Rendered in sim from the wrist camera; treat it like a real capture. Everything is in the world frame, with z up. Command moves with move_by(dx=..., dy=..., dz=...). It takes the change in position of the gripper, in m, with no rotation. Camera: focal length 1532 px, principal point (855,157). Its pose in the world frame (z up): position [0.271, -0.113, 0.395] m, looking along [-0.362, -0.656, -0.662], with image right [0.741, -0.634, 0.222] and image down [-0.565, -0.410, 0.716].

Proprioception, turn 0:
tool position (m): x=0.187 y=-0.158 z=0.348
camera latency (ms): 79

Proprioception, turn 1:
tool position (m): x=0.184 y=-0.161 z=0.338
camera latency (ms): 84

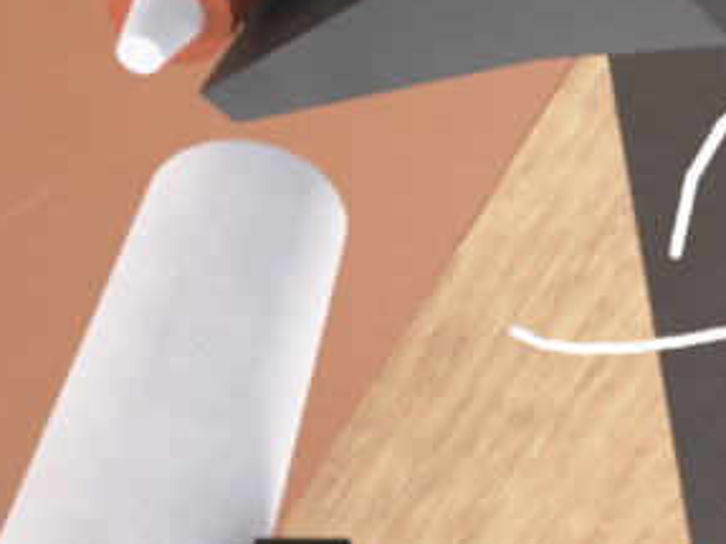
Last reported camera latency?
84 ms
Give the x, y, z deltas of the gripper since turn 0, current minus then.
x=-0.003 y=-0.003 z=-0.010
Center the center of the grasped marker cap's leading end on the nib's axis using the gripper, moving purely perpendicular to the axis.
move_by(dx=0.004, dy=0.014, dz=-0.004)
